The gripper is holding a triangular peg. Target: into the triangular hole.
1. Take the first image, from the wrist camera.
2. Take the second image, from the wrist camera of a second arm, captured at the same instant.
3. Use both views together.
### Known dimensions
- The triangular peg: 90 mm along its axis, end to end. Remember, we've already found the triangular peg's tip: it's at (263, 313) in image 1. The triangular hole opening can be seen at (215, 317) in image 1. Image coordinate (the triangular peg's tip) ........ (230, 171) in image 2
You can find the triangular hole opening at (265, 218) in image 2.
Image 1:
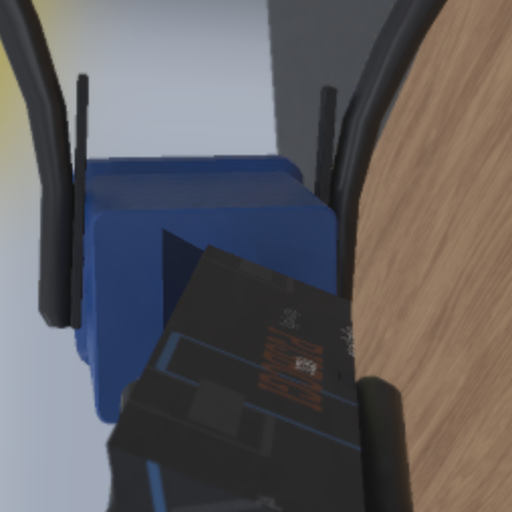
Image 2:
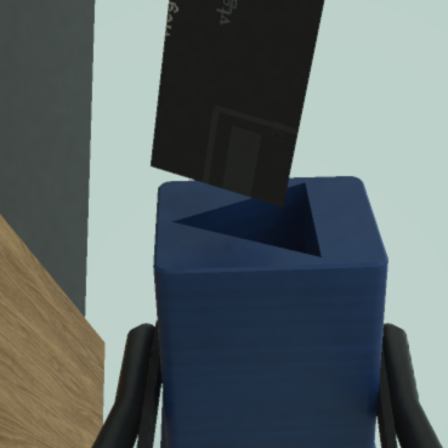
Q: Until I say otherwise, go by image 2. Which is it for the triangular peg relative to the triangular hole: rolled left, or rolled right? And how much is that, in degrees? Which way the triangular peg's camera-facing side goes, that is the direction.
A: Right, 8 deg

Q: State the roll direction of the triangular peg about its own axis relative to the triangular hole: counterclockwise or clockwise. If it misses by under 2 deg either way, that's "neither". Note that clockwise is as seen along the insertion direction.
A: Counterclockwise

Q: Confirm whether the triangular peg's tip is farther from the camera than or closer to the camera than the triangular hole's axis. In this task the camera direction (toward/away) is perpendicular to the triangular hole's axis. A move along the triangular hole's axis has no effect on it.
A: Closer

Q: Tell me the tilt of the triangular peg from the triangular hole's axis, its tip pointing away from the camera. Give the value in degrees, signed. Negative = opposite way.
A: 1

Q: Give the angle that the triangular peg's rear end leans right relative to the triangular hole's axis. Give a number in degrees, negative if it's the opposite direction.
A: 10
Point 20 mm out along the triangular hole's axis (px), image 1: (235, 355)
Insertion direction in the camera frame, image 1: [-0.11, -0.29, 0.95]
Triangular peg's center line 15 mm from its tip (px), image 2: (248, 55)
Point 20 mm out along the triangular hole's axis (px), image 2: (265, 70)
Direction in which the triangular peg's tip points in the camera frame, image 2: [-0.17, 0.80, 0.57]
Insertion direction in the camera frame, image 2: [0.00, 0.82, 0.57]
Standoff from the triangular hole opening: 7.8 mm
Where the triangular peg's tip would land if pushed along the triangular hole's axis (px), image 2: (231, 226)
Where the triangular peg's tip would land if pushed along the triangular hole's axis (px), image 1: (254, 300)
